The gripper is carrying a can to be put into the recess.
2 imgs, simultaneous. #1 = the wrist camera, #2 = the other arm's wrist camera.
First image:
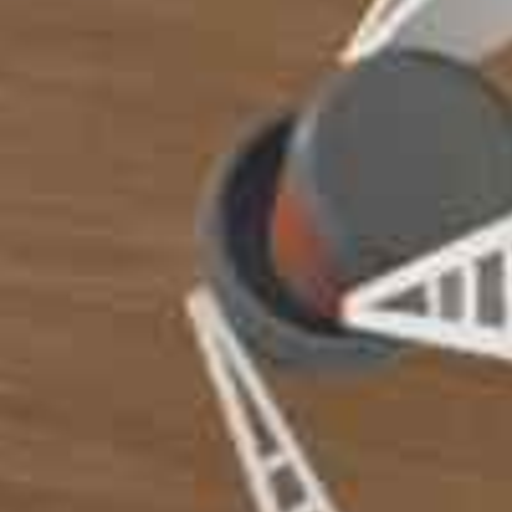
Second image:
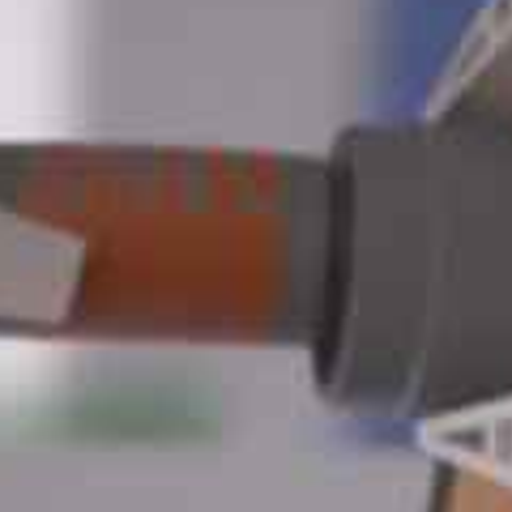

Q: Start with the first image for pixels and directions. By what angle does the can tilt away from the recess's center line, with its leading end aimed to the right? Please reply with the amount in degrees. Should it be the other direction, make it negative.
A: 0.0
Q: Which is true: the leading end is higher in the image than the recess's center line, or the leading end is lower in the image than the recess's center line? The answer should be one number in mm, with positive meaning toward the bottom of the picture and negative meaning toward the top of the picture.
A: 3
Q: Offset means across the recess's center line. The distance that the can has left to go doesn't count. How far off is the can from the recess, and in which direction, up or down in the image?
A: 3 mm down
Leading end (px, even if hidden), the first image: (359, 240)
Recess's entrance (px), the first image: (342, 219)
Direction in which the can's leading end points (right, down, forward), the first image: [-0.09, -0.08, 0.99]
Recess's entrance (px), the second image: (330, 264)
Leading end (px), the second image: (327, 253)
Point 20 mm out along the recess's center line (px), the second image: (180, 255)
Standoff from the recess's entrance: 1 mm
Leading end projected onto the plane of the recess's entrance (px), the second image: (335, 253)
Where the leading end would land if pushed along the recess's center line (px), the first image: (358, 241)
